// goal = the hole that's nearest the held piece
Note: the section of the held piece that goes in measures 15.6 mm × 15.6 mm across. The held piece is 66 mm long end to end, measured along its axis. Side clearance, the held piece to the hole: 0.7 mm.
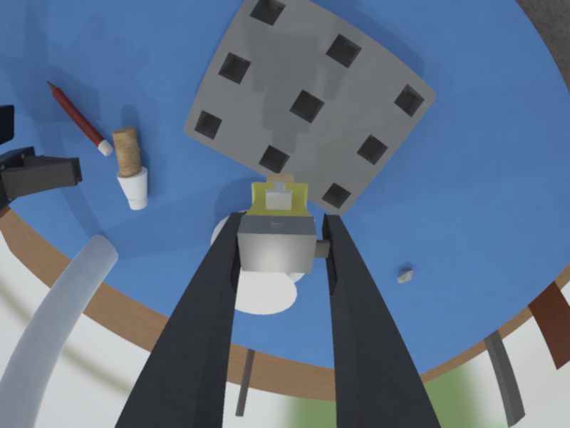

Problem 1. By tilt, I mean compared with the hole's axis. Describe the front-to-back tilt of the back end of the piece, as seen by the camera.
Leaning toward the camera
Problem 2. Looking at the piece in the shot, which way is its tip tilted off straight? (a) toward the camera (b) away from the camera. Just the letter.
b
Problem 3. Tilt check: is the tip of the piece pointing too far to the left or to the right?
left
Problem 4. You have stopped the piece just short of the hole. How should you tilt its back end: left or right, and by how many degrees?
Left, 4°
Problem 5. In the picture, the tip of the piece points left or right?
left
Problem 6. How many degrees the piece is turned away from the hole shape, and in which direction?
28° counterclockwise
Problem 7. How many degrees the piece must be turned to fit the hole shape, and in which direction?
28° clockwise
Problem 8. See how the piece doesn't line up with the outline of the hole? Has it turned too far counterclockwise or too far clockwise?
counterclockwise
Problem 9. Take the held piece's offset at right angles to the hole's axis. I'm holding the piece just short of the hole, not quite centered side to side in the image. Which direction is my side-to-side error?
Rightward.
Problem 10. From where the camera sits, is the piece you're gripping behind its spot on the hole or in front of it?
Behind
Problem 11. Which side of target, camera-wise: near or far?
Far.
